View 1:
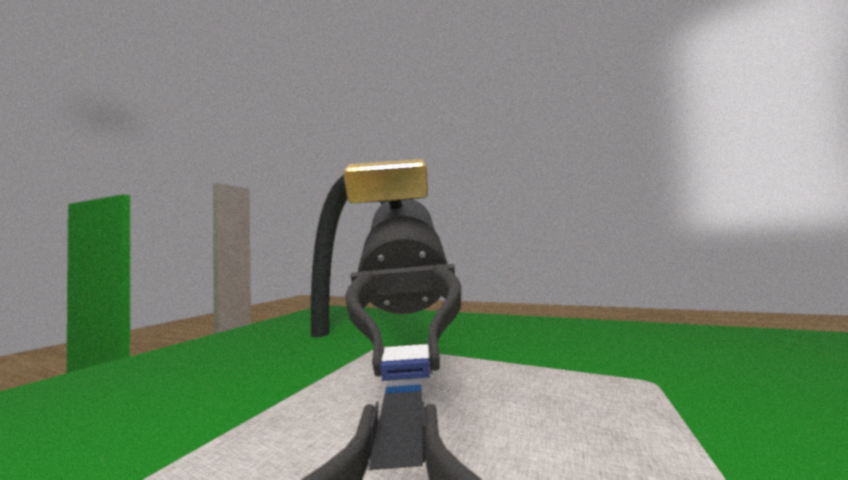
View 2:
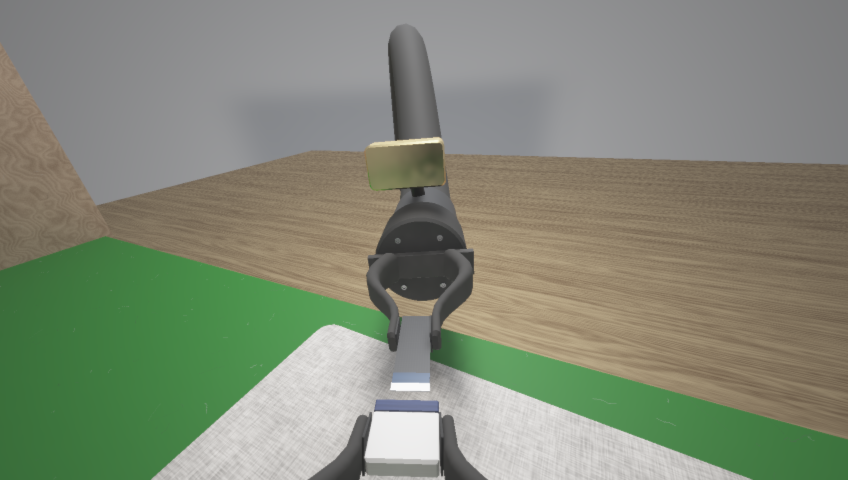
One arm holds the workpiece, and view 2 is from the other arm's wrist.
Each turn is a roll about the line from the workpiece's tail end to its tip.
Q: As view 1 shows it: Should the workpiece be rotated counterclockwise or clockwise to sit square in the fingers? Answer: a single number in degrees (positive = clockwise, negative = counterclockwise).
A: 4
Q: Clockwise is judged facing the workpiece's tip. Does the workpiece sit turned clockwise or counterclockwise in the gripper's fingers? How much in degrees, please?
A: 4 deg clockwise
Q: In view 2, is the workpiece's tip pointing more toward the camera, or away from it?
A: Toward
